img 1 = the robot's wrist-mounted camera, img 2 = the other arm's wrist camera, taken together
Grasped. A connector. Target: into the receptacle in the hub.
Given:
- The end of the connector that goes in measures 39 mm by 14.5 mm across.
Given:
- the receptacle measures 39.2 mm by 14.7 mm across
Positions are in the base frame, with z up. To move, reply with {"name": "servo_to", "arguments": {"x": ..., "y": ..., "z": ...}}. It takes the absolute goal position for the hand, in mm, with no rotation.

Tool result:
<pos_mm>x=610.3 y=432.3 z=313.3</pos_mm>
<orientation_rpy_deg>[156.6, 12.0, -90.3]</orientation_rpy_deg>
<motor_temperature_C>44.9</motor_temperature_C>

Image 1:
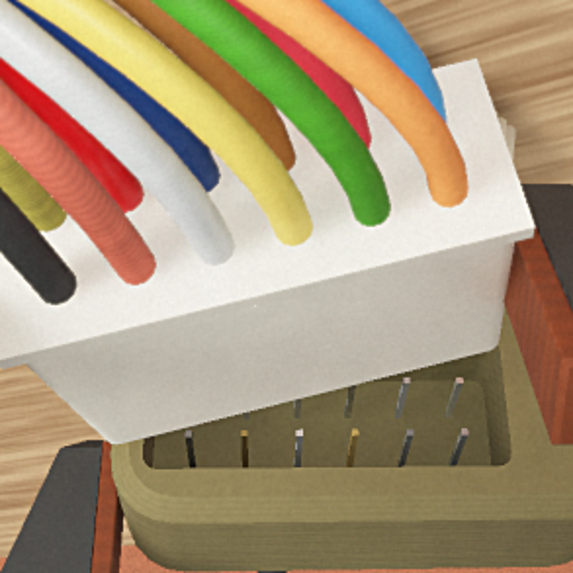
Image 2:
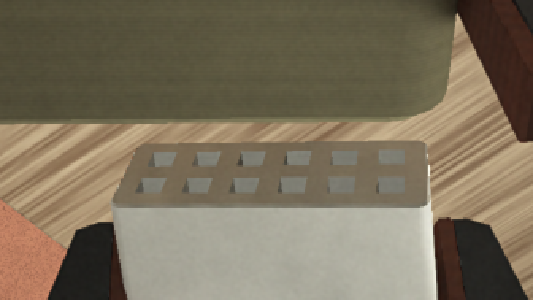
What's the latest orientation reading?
[156.6, 12.0, -90.3]
